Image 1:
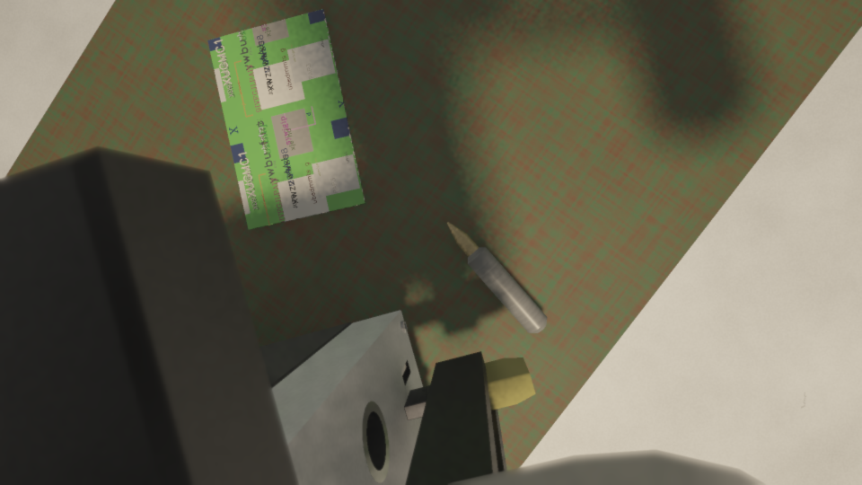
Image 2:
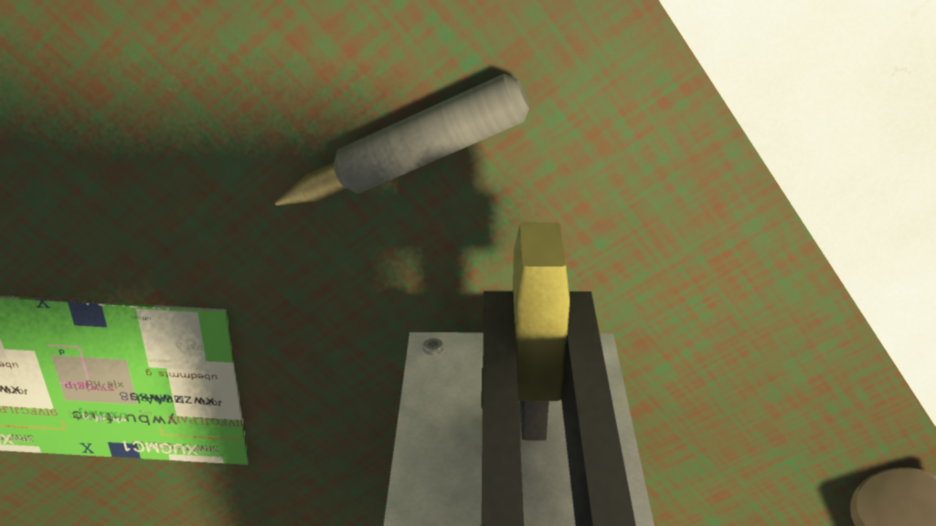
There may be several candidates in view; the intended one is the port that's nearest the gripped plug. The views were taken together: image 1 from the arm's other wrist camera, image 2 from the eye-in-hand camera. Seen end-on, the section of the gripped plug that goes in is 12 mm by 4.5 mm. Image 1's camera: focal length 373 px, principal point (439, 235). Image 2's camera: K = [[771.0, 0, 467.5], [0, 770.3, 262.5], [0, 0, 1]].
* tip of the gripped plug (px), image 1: (408, 404)
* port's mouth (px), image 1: (406, 372)
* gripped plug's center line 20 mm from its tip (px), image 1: (468, 389)
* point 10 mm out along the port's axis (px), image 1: (434, 365)
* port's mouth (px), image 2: (493, 387)
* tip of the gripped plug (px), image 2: (532, 418)
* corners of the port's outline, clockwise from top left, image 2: (481, 367), (504, 367), (506, 409), (481, 409)
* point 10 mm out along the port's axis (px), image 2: (493, 349)
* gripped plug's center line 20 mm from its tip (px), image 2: (537, 336)
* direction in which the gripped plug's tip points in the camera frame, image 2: [0.01, 0.83, 0.55]
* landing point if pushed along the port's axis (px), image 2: (532, 418)
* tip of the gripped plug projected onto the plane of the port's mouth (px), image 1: (408, 404)
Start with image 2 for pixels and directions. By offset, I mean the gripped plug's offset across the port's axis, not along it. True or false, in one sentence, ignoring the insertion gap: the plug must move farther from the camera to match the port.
True, it must move farther from the camera.
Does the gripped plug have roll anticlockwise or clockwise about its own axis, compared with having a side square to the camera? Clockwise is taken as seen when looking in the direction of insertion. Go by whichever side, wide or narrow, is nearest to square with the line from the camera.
anticlockwise
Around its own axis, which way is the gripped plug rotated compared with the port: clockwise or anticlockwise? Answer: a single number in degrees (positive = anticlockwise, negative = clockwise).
0
